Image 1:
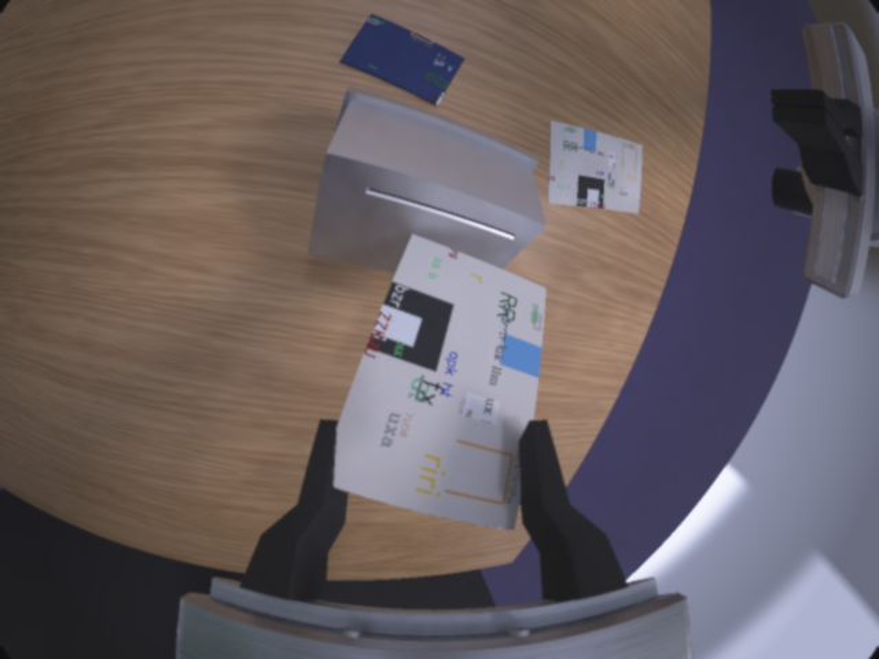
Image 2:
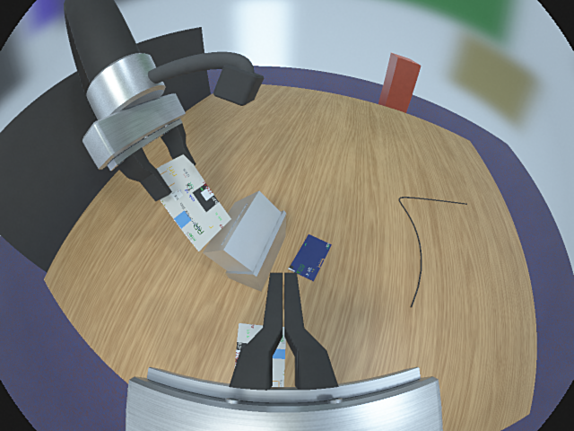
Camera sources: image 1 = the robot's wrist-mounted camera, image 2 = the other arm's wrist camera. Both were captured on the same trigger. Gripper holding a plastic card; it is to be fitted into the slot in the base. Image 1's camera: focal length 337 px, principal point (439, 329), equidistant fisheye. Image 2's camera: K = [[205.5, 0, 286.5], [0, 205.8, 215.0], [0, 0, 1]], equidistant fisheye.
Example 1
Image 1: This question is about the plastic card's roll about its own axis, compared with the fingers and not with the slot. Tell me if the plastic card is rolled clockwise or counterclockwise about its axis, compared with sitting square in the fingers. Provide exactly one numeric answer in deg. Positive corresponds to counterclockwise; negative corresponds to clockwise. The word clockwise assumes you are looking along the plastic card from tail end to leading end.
-16
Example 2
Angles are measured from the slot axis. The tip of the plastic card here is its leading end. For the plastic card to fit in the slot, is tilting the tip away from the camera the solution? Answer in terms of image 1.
No
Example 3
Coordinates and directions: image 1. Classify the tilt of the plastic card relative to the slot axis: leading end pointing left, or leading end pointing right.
right
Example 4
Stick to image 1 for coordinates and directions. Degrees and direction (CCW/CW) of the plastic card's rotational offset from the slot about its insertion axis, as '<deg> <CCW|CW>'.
8 CCW
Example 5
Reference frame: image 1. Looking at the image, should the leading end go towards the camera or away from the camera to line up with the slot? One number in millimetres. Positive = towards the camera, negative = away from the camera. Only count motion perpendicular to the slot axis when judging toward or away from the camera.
18
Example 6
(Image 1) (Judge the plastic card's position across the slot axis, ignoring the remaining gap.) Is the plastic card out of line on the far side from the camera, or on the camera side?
On the far side from the camera, 18 mm.
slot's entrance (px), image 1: (446, 213)
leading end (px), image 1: (481, 261)
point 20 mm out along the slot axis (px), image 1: (446, 259)
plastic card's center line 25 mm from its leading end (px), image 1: (469, 316)
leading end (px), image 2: (216, 234)
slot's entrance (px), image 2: (235, 222)
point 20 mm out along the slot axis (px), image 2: (220, 209)
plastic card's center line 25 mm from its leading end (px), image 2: (200, 214)
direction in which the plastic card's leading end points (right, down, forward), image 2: [0.52, 0.80, 0.30]
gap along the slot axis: 7 mm
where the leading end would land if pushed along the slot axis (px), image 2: (221, 238)
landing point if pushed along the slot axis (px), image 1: (480, 245)
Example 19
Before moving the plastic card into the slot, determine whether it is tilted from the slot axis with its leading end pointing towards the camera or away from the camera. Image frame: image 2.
towards
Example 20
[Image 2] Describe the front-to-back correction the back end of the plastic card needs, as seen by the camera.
Leaning toward the camera
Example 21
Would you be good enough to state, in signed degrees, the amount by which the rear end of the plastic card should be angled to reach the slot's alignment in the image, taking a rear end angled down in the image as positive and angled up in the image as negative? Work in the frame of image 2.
+12°
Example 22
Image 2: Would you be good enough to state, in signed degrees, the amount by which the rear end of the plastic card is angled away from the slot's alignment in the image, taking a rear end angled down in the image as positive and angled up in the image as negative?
-12°
